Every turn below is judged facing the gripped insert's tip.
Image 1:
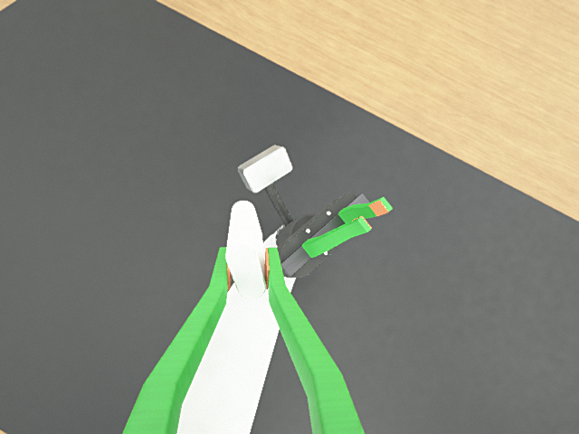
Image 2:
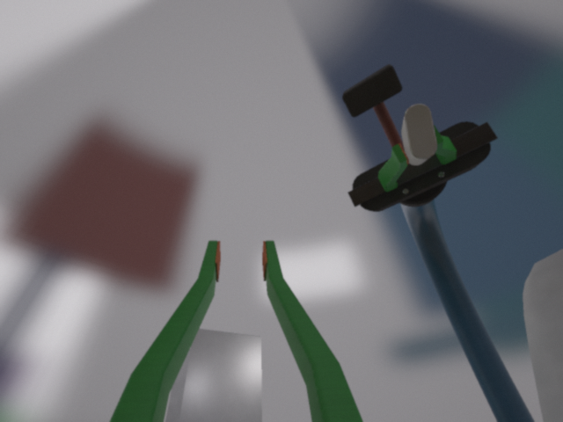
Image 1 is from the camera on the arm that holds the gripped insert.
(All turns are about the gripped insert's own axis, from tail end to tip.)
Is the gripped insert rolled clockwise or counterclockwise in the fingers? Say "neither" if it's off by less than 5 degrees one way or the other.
clockwise
